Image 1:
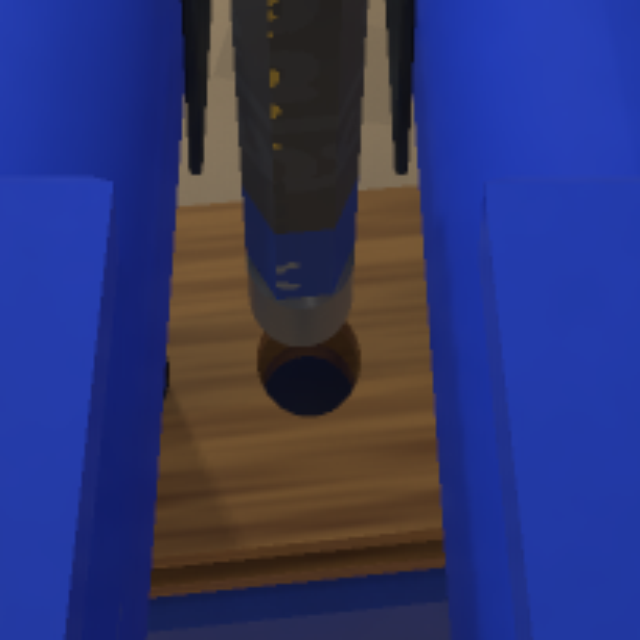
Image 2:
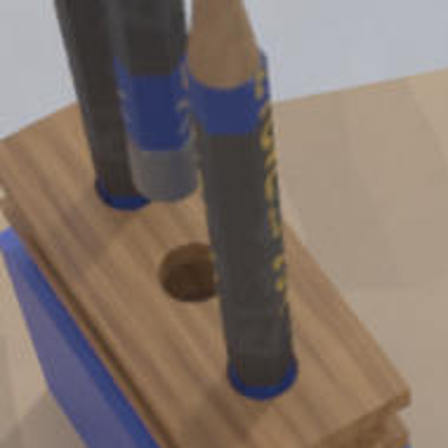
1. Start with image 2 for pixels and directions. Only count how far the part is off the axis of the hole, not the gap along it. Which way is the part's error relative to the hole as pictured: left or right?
Left
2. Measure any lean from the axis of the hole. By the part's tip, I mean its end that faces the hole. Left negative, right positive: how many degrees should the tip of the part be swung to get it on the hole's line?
2°
